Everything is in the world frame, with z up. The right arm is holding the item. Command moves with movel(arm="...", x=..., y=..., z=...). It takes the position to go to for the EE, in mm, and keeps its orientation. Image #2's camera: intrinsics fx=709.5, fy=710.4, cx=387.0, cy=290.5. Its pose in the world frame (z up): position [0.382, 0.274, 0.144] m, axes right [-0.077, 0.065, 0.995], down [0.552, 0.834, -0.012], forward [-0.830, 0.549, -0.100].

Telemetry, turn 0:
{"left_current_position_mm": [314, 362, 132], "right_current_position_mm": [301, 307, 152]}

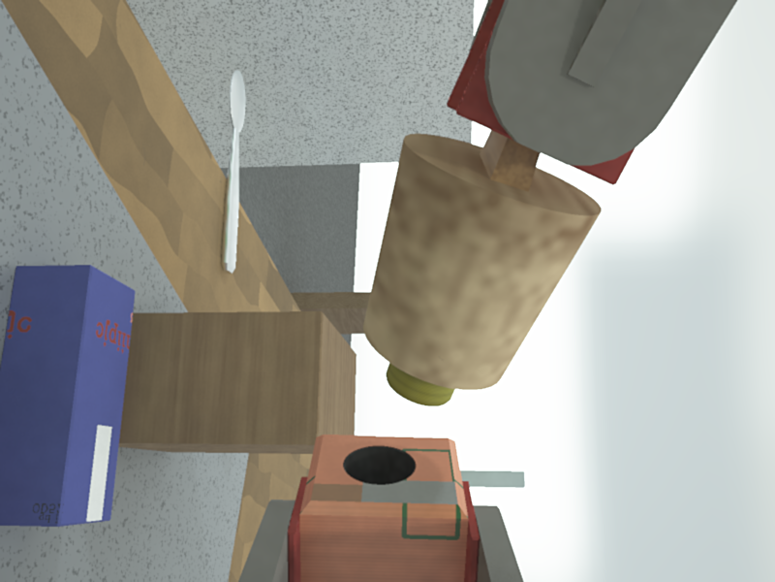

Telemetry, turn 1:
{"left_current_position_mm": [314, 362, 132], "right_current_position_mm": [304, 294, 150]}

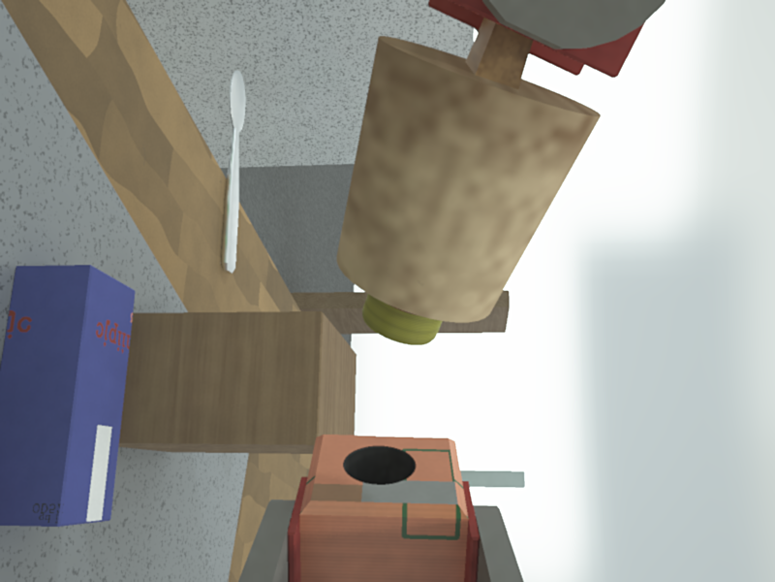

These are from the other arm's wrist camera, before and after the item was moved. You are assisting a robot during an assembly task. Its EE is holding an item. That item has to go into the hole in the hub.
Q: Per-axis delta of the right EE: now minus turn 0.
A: [3, -13, -2]
